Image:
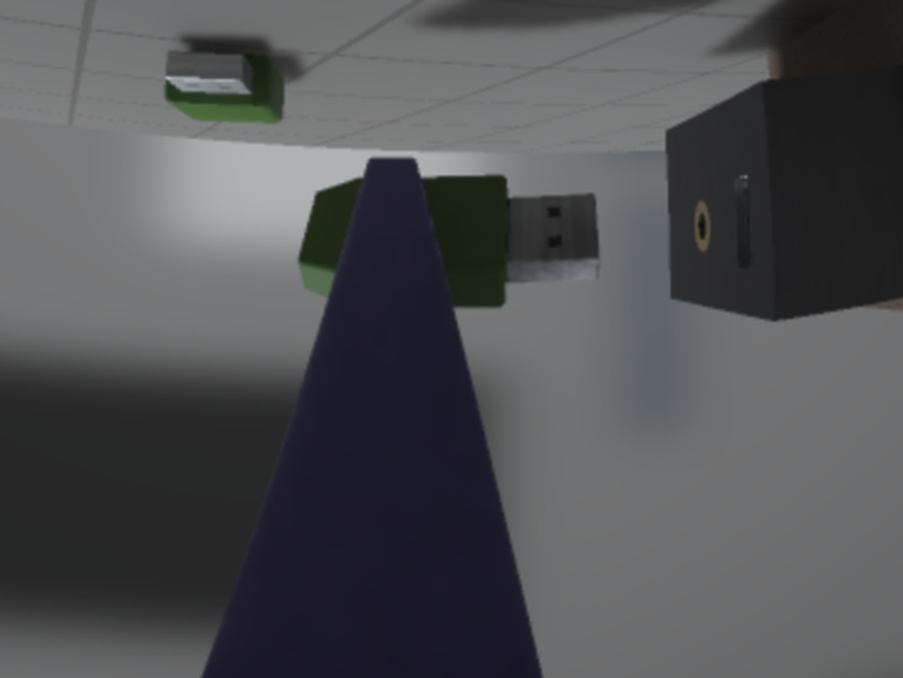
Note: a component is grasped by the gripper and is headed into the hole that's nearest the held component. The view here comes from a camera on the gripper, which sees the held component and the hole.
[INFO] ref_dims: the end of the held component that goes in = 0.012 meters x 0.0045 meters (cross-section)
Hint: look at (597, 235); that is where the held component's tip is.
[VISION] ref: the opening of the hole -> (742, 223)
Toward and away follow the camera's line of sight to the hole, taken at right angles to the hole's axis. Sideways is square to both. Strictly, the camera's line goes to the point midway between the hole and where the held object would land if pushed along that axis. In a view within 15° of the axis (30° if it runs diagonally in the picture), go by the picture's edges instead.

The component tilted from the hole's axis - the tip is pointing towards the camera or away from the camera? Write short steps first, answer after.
If it were straight, the component would be seen about 80° from end-on
It's seen about 86° from end-on
Its rear end leans 86 - 80 = 6° away from the camera, so its tip points towards the camera
Answer: Towards
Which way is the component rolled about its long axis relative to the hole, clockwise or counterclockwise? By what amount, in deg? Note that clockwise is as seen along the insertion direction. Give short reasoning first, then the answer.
Across its tip, its midline runs from (594, 203) to (599, 269)
Matched to the hole, that would run from (596, 191) to (597, 279)
So it's rolled about 42° counterclockwise
Answer: 42° counterclockwise
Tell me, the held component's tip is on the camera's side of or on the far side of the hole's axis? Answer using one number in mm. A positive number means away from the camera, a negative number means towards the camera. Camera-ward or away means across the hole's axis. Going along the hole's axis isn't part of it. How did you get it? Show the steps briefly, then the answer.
Tip at (597, 235), hole at (742, 223)
Gap along the axis ≈ 20.5 mm
Pushed straight in, it lands at (742, 221)
Its miss has a component of 0.0 px away from the camera
Scale that way ≈ 2.4 px/mm
Offset = 0.0 / 2.4 = 0.0 mm
Answer: 0.0
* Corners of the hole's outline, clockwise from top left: (734, 178), (747, 175), (750, 269), (738, 268)
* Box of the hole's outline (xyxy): [734, 175, 750, 269]
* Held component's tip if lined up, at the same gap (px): (597, 236)
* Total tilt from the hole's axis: 6°
